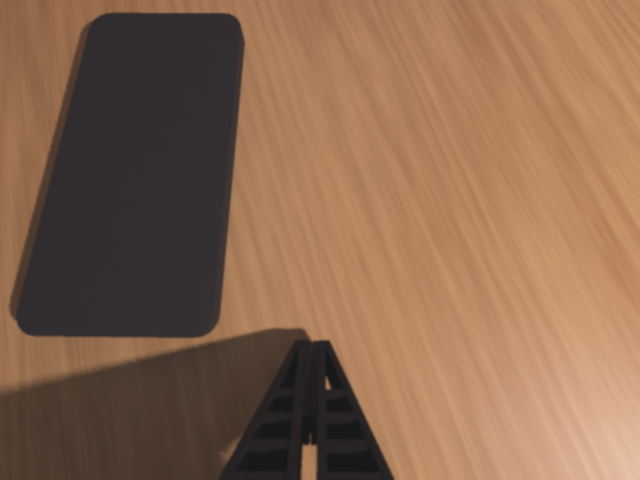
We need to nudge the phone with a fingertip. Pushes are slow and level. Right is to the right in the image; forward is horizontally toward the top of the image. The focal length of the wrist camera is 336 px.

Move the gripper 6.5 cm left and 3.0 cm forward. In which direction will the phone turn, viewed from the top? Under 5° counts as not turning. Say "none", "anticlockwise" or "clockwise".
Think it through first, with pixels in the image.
The push goes from (312, 353) to (137, 268).
In the image, it goes mostly left.
The center of mass is at (148, 156).
The push's line passes below the center of mass.
Pushing left, below the center of mass, turns it clockwise.
Answer: clockwise
